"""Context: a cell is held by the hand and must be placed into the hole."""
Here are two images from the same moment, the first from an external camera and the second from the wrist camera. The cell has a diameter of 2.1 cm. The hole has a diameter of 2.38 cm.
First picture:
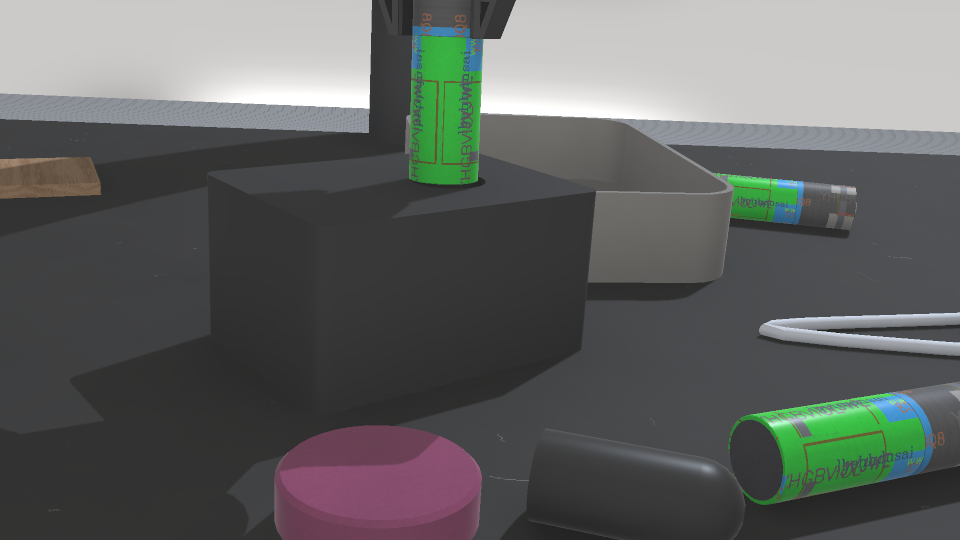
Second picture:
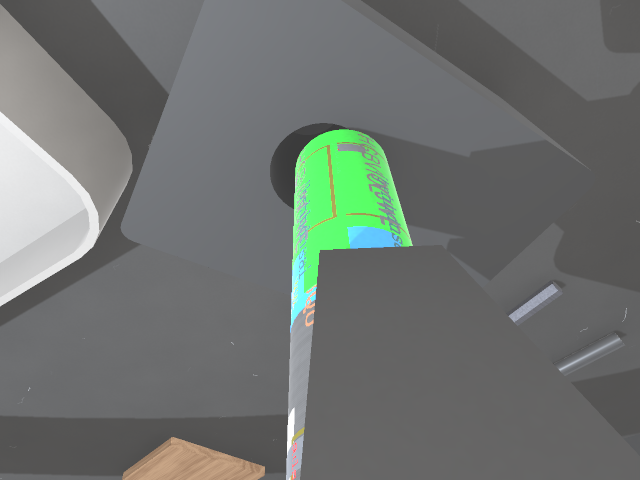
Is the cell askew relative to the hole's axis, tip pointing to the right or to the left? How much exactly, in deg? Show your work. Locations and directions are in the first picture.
Tip at [443, 180]
50 mm back along its center line: [448, 10]
If it were straight, that would be at [451, 11]
The difference has a component of 2.9 px to the left
At about 3.43 px/mm, that's 2.9 / 3.43 = 0.8 mm
Its rear end leans asin(0.8 / 50) = 1° that way, so its tip points to the right
So: 1 deg right
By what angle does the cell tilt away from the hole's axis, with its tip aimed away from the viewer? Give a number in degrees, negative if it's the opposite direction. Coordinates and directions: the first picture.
-4
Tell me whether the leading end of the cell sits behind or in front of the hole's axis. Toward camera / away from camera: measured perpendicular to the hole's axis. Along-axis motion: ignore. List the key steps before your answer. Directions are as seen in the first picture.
The first picture: tip at [443, 180], hole at [447, 179]
The second picture: tip at [341, 171], hole at [321, 172]
Let g be the gap along the axis, d the offset away from the first picture's camera, and s the offset to the right in the first picture
s ≈ -1.2 mm
In the first picture it looks -0.1 mm out along the axis: 0.98 g + 0.22 d = -0.1
In the second picture it looks 4.5 mm across the axis (right is positive): -0.97 d - 0.23 s = 4.5
Solving: g = 0.9 mm, d = -4.4 mm
So: In front
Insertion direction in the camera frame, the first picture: [-0.06, 0.95, 0.30]
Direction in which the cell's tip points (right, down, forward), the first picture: [-0.04, 0.97, 0.23]
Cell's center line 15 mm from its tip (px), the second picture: [346, 210]
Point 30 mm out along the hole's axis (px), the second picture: [337, 256]
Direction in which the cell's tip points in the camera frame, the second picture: [-0.03, -0.65, 0.76]
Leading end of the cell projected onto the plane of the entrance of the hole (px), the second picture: [340, 169]
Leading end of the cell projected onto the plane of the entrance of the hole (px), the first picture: [443, 182]
